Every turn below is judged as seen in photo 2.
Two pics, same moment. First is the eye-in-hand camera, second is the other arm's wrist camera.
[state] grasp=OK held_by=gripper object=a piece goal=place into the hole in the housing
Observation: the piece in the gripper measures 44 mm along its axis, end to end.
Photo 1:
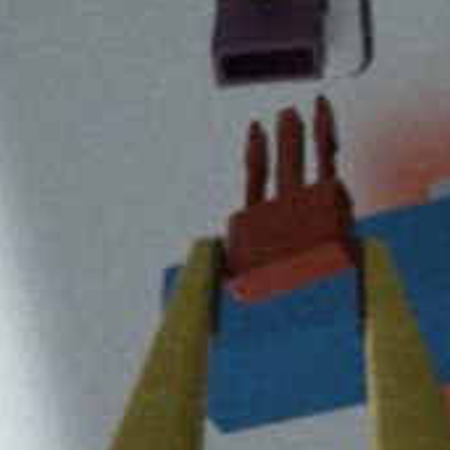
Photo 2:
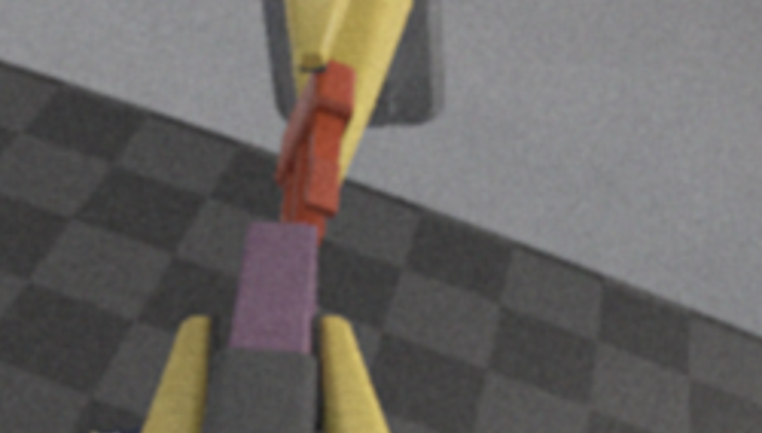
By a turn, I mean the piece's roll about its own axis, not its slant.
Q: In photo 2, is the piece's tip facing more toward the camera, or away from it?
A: Toward
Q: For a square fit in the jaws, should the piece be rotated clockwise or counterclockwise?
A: Counterclockwise
